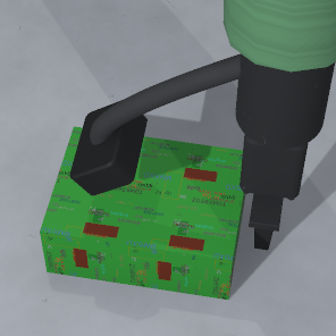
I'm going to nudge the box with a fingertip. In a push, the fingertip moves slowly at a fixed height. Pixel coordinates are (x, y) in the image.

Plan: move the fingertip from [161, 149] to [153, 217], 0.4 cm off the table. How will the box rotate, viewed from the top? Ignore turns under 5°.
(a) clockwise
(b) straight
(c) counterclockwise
b

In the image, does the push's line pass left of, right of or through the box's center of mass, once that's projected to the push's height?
Through it

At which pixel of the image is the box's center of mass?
[149, 211]

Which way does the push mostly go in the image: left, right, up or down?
down
